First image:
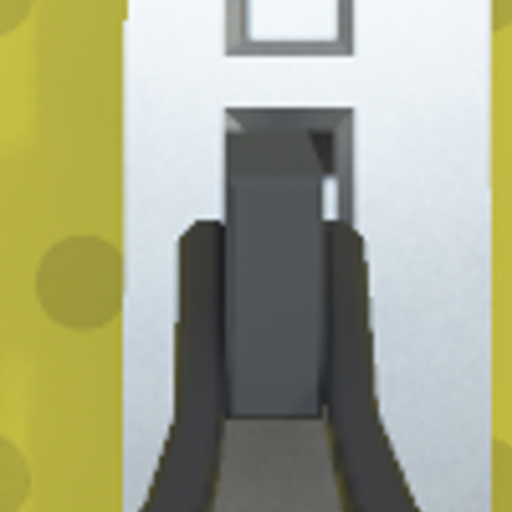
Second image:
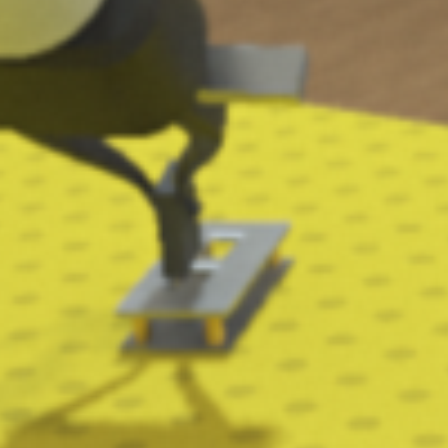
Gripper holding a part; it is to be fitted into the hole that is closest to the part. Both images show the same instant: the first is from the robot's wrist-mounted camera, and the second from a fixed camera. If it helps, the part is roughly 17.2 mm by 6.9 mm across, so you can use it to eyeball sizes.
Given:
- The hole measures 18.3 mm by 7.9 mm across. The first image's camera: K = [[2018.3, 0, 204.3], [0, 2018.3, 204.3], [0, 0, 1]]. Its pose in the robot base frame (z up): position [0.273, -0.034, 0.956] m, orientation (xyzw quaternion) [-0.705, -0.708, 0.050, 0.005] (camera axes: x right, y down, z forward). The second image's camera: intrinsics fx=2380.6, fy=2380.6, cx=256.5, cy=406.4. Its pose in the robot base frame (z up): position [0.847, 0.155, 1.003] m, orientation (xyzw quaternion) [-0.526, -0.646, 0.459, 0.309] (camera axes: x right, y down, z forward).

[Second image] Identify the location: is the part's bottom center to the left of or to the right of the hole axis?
left
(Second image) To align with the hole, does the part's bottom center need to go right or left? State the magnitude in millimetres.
right, 2 mm
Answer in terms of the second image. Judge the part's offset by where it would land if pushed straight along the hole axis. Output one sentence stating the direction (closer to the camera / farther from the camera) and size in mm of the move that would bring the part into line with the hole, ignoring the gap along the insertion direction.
Move it 1 mm closer to the camera.
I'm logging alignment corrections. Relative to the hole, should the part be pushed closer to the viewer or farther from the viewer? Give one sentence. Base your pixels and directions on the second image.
It should be pushed closer to the viewer.
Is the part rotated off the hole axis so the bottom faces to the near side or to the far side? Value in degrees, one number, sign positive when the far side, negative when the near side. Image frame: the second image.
14
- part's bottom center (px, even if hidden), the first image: (264,231)
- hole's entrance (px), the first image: (288,235)
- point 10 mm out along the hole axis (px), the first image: (285,227)
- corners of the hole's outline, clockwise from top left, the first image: (242,128), (335,128), (335,342), (241,342)
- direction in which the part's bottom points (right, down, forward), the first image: [0.00, -0.16, 0.99]
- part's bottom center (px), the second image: (183,263)
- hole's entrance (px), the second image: (191,277)
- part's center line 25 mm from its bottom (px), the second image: (173,185)
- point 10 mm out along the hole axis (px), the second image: (187,242)
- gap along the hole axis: 4 mm
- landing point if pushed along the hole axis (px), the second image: (184,277)
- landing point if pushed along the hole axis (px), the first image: (265,234)
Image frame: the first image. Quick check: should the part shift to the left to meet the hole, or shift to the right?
It should shift to the right.
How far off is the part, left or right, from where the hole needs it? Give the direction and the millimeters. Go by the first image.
2 mm left
